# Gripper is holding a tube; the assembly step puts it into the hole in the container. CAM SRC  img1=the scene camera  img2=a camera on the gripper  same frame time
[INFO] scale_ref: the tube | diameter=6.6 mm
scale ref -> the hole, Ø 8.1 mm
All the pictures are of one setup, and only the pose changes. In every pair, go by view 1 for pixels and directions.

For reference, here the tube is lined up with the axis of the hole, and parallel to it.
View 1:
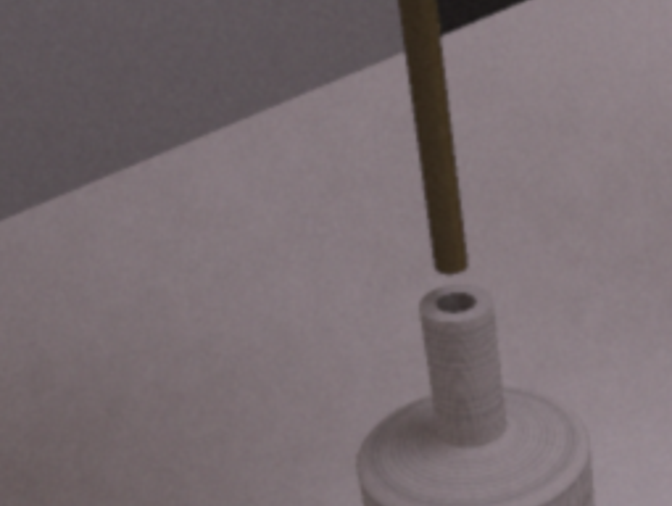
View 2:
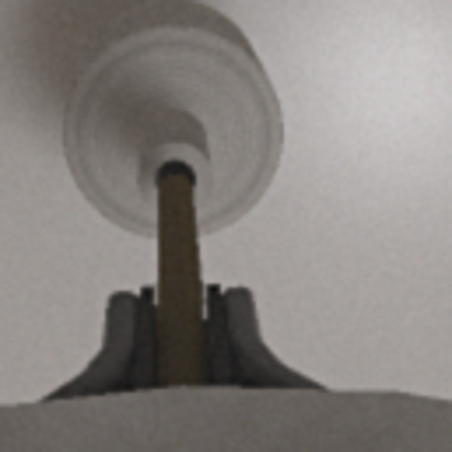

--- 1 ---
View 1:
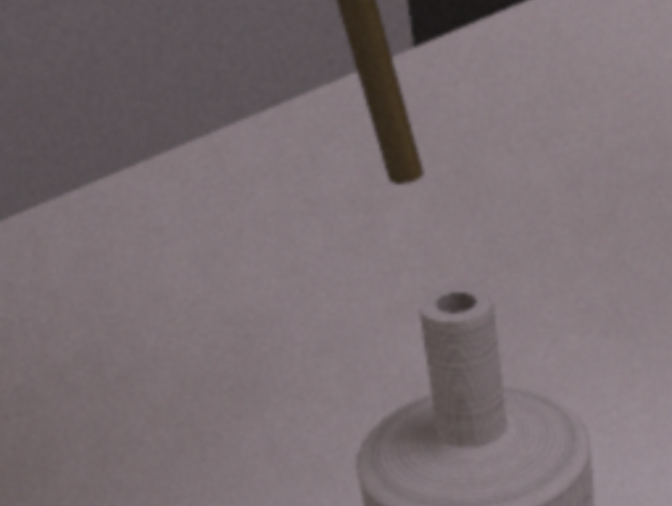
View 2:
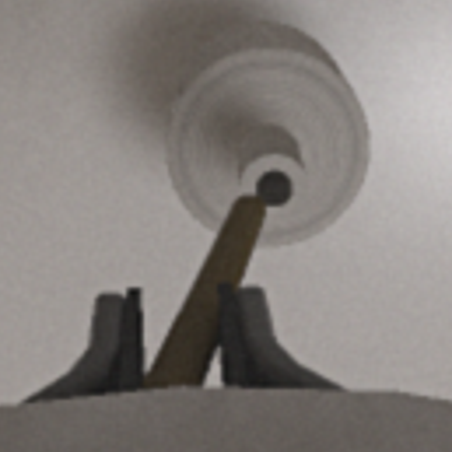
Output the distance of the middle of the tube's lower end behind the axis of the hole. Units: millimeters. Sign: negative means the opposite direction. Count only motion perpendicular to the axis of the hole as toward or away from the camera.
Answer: +2

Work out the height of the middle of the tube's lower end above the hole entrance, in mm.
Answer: 28 mm
